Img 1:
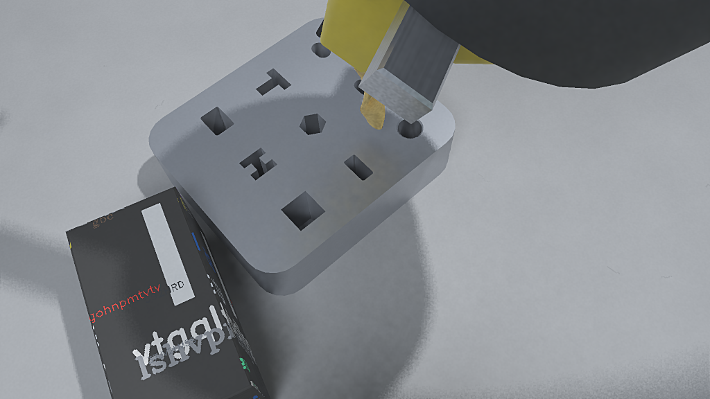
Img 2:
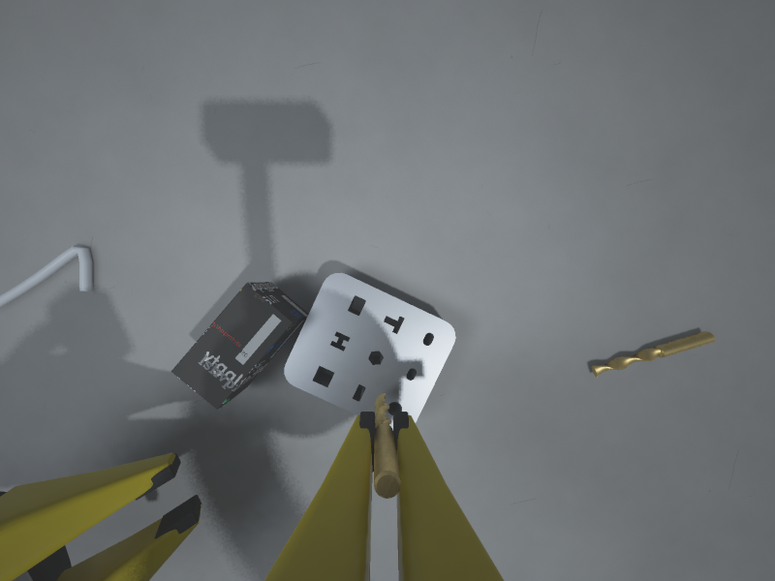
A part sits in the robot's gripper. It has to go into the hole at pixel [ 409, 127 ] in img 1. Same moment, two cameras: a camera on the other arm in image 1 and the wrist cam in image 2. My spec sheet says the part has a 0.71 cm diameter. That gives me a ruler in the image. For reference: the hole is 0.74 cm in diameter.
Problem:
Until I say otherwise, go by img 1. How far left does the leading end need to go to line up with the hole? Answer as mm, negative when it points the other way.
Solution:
-10.7
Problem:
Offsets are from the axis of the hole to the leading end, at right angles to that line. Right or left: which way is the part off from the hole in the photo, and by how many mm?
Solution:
Left, 10.7 mm
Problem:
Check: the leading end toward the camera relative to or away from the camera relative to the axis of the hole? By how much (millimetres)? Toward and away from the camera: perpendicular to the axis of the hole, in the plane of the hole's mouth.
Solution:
toward, 3.9 mm
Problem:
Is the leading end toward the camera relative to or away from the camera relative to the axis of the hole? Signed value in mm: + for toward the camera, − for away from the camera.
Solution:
+3.9
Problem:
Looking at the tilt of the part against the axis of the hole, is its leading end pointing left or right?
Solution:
right
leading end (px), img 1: (374, 121)
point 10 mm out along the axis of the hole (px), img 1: (412, 107)
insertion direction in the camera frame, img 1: [0.02, 0.47, 0.88]
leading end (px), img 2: (381, 399)
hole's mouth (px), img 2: (394, 409)
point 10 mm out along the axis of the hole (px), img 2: (395, 418)
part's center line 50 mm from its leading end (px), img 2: (384, 446)
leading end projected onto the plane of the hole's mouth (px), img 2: (381, 393)
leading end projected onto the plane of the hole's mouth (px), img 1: (373, 136)
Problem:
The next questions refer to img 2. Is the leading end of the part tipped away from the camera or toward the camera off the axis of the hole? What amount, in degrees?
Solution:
away, 6°
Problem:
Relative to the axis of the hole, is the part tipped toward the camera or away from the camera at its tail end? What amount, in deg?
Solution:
toward, 6°
